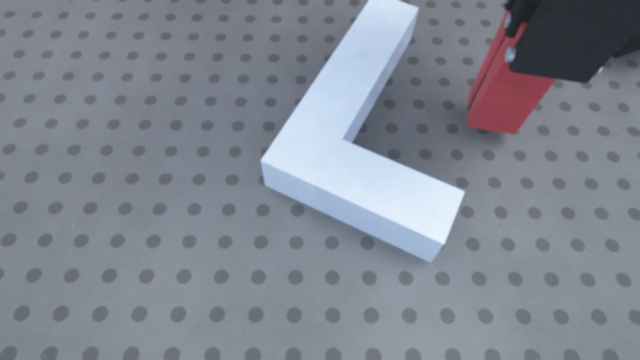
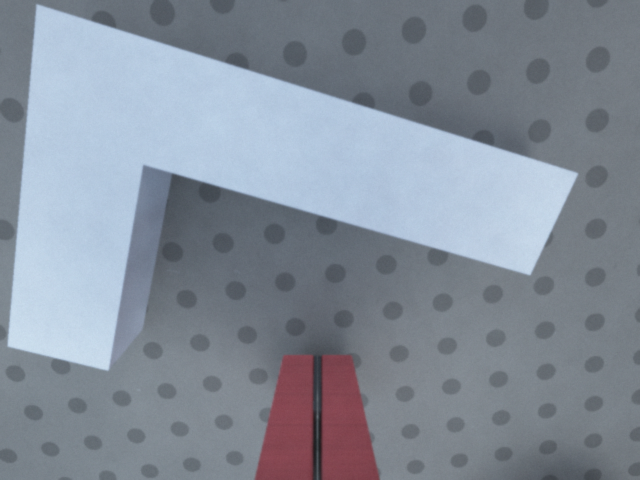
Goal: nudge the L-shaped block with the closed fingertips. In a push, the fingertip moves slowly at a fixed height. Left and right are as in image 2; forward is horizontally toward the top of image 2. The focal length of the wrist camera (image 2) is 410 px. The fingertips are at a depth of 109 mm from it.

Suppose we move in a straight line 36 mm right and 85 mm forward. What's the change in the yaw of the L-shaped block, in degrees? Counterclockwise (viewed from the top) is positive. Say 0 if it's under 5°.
41

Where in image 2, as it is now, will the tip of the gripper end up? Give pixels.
(489, 37)

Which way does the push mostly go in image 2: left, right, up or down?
up

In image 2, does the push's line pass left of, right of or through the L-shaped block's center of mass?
Right of it

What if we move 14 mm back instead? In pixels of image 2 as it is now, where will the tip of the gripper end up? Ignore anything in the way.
(317, 431)
